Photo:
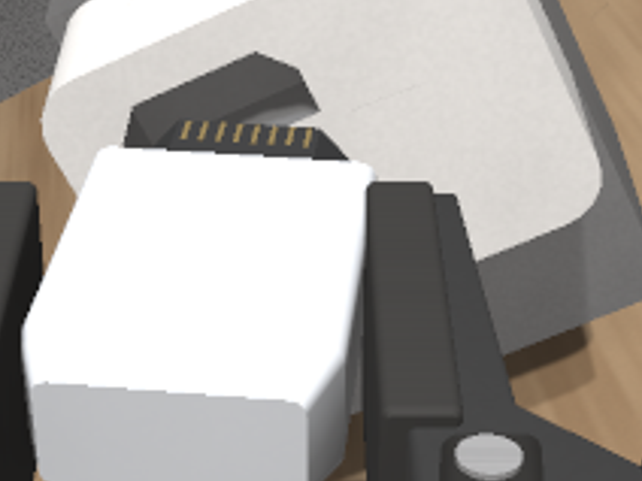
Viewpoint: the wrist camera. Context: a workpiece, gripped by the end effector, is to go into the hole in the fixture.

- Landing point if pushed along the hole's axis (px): (252, 124)
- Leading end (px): (251, 160)
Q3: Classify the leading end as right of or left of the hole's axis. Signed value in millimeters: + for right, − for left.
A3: 4.2
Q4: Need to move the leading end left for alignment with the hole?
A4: Yes
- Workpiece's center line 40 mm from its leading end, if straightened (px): (239, 384)
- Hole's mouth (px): (213, 114)
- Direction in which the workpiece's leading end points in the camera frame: [0.13, -0.54, 0.83]
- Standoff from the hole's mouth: 8.3 mm
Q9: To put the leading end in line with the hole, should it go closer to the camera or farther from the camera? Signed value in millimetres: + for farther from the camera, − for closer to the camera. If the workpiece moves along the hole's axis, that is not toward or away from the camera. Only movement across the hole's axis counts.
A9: -0.8
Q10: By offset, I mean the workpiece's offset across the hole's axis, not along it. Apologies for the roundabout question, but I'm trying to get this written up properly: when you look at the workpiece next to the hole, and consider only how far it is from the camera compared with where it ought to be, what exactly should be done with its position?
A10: Move it closer to the camera
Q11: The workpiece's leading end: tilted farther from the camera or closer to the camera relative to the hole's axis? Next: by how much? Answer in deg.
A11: Closer, 4°
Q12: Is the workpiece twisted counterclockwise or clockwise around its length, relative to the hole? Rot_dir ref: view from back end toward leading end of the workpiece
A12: Clockwise
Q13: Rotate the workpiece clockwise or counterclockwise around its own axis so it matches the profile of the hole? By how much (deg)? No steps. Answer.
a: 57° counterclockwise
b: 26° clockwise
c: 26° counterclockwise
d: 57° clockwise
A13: c
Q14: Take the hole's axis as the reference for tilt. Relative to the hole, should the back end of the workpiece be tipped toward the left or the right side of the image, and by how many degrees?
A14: Toward the right side, 7 degrees
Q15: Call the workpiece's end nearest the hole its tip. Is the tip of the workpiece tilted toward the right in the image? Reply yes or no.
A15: yes
